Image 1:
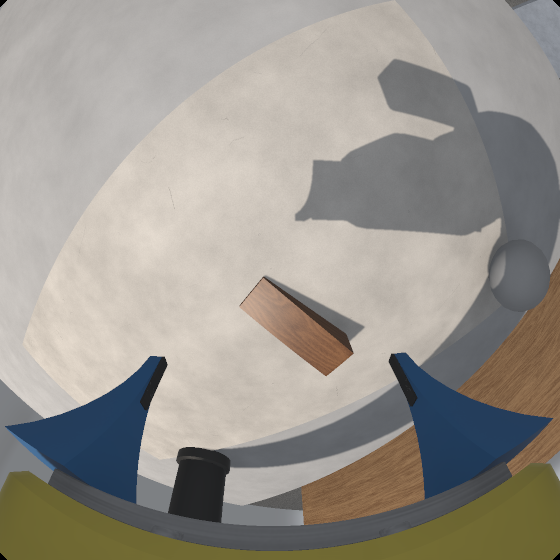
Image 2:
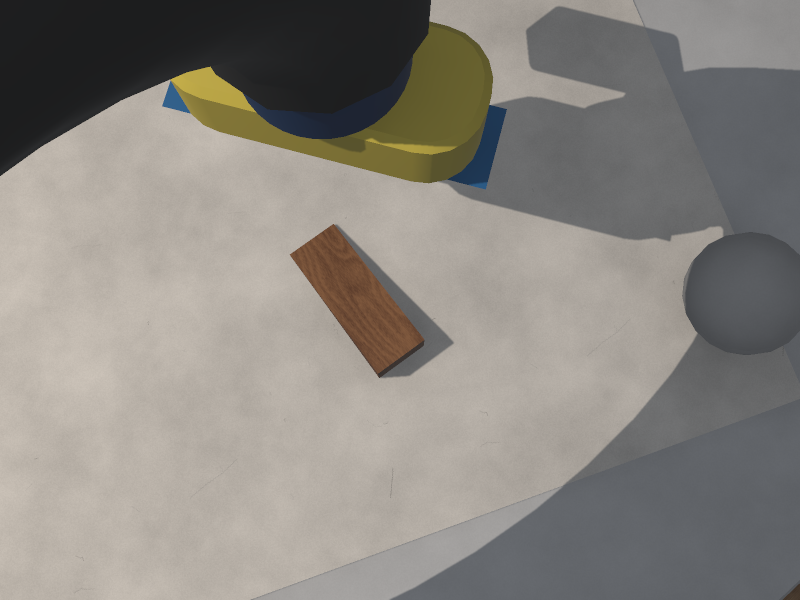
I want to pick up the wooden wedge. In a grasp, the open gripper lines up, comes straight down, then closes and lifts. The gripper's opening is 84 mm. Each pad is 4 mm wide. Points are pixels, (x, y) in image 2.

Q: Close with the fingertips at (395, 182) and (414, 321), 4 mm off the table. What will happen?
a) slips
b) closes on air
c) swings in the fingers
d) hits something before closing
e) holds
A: d
